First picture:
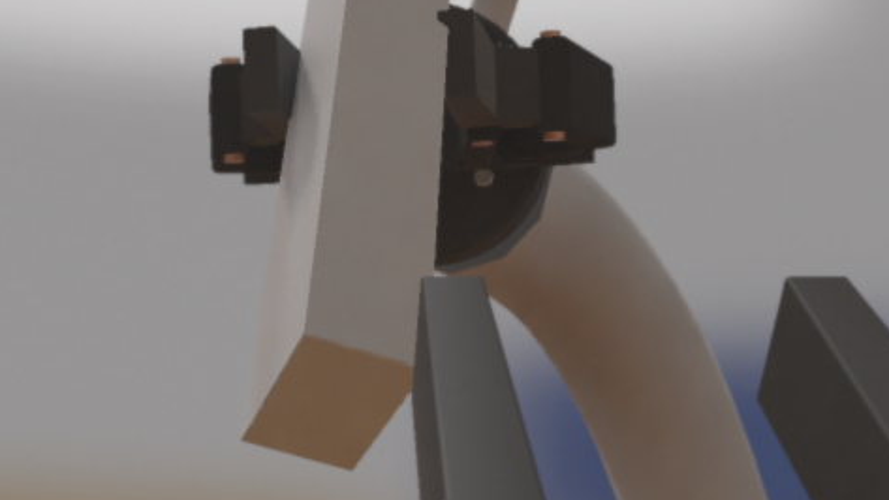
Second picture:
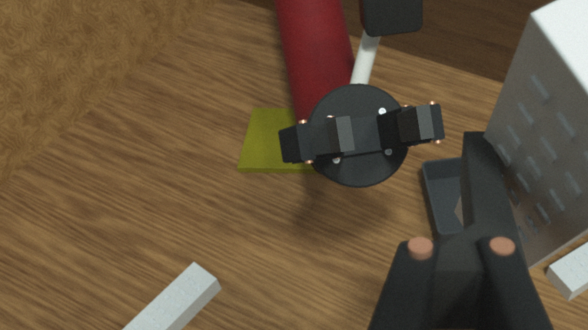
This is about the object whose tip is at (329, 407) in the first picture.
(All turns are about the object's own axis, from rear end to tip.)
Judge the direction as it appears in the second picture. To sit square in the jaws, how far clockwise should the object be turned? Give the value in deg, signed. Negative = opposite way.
29
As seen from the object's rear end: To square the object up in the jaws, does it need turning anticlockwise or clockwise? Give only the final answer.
Clockwise
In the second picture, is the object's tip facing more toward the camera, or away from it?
Away
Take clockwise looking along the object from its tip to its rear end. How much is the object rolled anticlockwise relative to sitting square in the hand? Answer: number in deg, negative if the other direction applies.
-29
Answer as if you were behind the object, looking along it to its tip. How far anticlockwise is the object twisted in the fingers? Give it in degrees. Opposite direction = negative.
29
